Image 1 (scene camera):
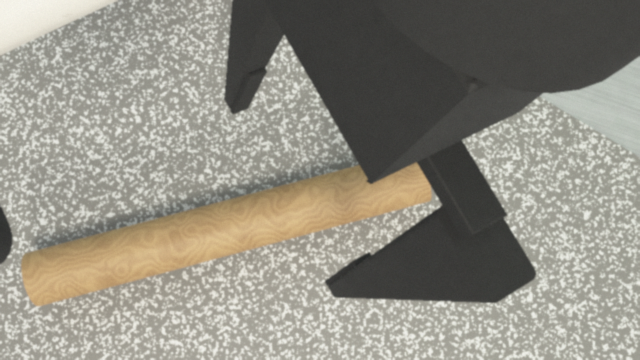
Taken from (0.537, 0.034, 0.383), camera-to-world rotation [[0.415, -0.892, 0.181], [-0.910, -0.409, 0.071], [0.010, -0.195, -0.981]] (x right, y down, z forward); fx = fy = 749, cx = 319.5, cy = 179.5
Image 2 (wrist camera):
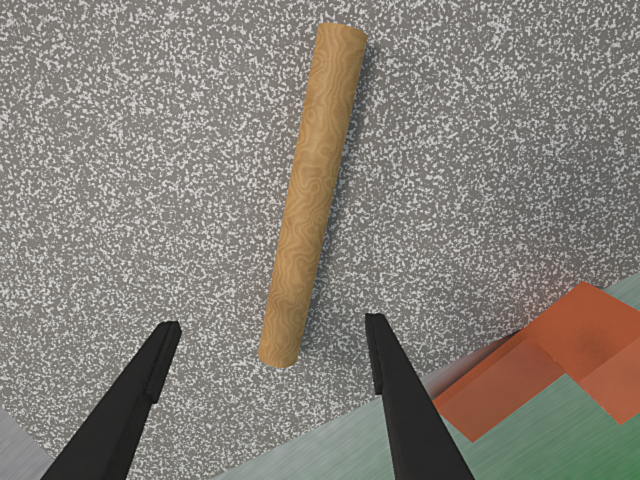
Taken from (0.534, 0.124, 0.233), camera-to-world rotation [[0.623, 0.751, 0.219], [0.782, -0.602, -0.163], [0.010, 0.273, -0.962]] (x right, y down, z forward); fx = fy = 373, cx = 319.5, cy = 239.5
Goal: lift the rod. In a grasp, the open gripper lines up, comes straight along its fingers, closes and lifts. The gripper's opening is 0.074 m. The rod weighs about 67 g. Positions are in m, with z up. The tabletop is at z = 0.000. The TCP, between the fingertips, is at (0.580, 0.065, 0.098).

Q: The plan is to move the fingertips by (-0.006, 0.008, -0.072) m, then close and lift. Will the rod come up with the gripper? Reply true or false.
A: false

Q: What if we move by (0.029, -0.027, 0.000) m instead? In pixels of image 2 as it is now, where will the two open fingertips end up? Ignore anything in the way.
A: (182, 408) and (354, 401)

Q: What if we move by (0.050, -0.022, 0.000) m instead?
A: (223, 433) and (391, 427)
